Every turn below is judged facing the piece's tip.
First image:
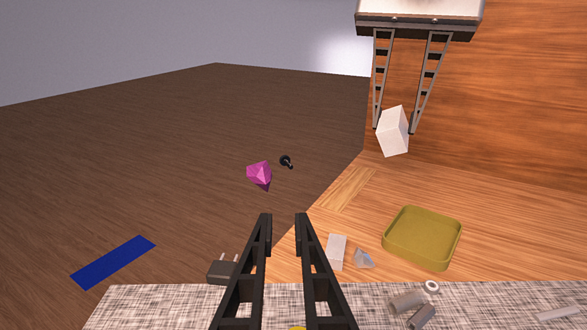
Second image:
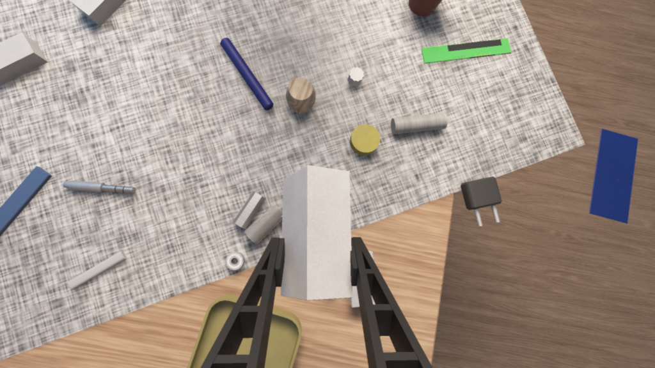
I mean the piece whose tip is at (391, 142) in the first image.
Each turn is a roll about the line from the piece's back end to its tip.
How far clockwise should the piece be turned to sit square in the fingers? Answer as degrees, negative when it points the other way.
28
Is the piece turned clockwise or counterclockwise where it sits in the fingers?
Counterclockwise
